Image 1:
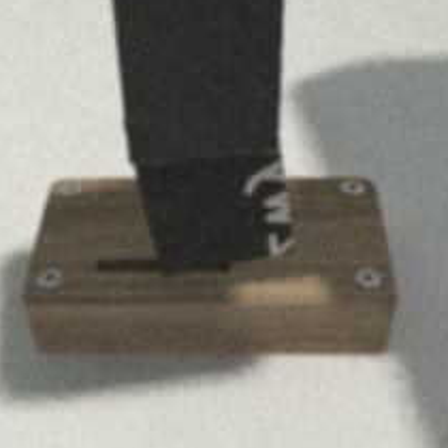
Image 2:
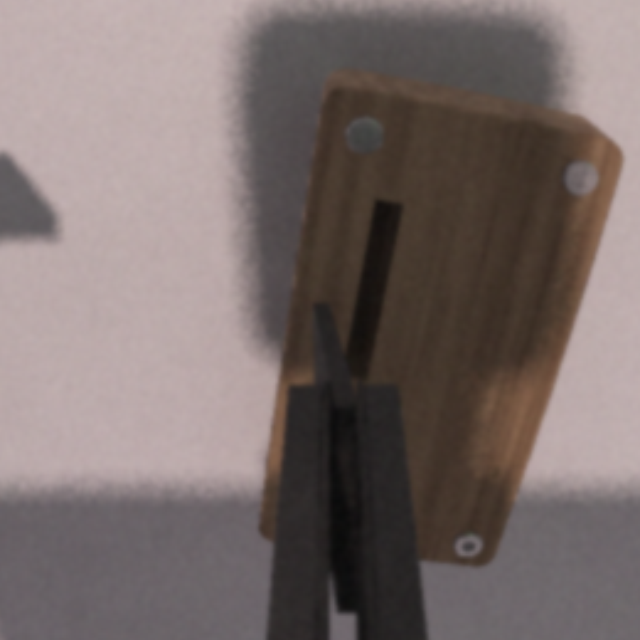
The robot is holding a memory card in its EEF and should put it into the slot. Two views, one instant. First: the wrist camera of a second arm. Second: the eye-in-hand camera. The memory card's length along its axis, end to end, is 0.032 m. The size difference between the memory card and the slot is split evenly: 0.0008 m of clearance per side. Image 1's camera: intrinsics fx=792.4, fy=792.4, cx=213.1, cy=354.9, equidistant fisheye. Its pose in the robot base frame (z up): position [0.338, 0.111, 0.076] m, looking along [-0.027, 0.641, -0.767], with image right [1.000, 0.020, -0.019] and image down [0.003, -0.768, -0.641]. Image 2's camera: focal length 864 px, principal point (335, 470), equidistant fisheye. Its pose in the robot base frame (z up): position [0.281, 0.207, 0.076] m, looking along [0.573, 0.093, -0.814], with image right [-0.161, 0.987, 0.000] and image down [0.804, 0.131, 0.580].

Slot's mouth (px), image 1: (162, 264)
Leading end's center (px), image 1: (227, 261)
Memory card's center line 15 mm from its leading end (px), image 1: (214, 193)
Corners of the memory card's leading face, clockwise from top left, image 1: (161, 271), (291, 244), (294, 251), (162, 279)
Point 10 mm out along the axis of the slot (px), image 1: (158, 224)
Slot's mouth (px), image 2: (371, 294)
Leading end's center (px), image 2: (321, 390)
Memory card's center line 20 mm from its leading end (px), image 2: (335, 461)
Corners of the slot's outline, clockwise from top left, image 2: (375, 199), (404, 203), (367, 380), (341, 376)
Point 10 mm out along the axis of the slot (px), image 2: (374, 327)
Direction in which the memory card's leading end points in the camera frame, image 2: [-0.09, -0.47, 0.88]
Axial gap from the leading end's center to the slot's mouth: 5.0 mm
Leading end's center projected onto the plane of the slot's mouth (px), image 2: (322, 371)
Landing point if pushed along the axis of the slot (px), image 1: (227, 281)

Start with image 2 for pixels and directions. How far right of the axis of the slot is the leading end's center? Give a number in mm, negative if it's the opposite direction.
-6.7

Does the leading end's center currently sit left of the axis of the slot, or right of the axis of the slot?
Left

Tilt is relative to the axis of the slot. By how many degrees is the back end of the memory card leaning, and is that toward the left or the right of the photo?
5°, toward the right.

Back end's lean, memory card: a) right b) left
a

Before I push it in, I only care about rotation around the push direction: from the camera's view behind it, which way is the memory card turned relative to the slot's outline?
Counterclockwise

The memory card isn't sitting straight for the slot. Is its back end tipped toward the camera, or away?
Toward

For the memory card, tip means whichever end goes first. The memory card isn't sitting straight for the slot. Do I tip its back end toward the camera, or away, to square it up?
Away

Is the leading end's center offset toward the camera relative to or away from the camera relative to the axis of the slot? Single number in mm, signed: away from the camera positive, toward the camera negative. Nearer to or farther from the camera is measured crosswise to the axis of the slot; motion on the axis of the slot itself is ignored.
11.3
